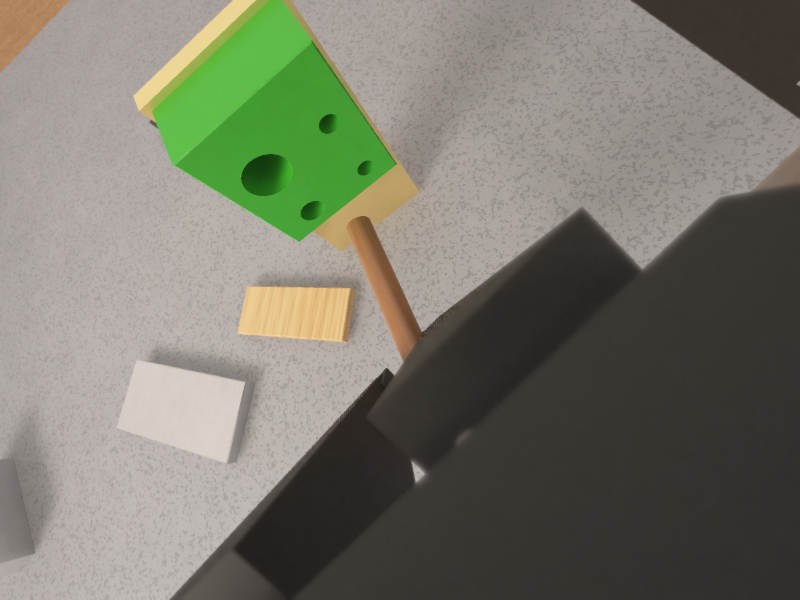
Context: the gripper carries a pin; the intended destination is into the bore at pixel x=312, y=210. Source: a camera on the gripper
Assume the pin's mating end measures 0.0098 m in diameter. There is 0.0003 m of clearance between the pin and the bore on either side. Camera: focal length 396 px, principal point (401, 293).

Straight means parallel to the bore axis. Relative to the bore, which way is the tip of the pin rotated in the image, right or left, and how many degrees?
Right, 7 degrees

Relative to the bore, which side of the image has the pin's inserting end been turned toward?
Right

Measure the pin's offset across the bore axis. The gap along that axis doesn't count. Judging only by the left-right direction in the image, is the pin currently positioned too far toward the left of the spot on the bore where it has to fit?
No
